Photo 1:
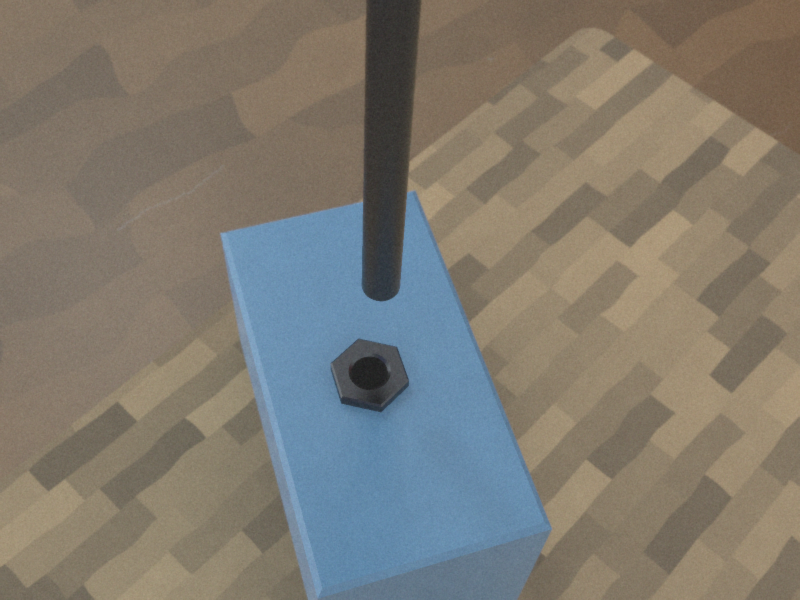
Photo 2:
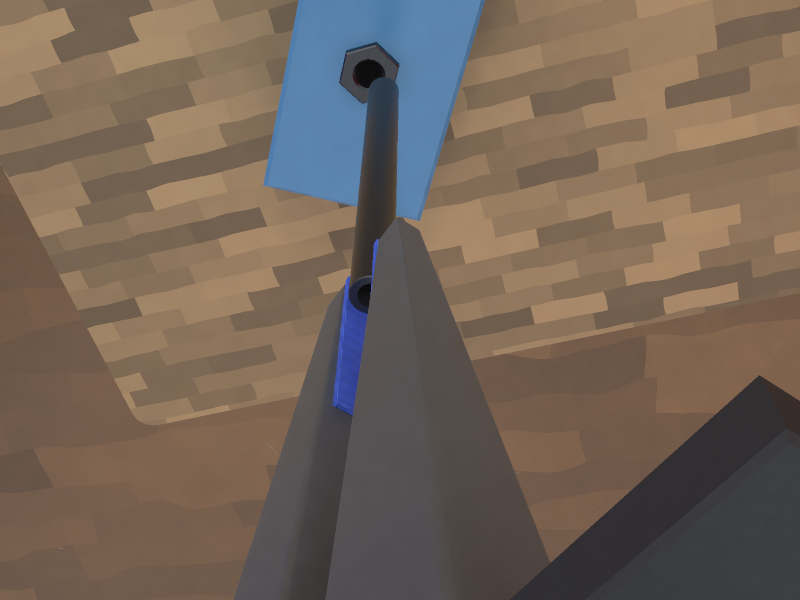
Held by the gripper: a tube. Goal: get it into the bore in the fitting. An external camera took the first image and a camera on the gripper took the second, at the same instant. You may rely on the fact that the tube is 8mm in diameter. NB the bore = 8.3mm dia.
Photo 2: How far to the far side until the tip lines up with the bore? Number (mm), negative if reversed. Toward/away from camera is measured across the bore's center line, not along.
4.9
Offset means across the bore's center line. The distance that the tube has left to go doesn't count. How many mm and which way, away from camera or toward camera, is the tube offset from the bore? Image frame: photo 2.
4.9 mm toward the camera.
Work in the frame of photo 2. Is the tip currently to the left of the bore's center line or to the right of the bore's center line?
right
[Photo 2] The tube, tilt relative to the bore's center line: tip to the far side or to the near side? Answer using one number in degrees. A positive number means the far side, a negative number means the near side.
0.0
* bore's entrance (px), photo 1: x=369, y=371
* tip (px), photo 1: x=380, y=285
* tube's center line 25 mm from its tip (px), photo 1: x=384, y=211
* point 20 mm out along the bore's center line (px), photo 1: x=371, y=325
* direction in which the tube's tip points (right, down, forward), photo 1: [-0.04, 0.54, 0.84]
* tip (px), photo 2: x=383, y=91
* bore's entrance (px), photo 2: x=369, y=75
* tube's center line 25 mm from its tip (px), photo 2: x=381, y=127
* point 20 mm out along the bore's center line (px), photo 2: x=366, y=99
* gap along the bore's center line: 25.9 mm
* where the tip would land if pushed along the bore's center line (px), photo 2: x=385, y=60
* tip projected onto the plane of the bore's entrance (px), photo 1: x=378, y=346
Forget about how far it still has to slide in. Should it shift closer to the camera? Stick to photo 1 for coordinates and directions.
Yes
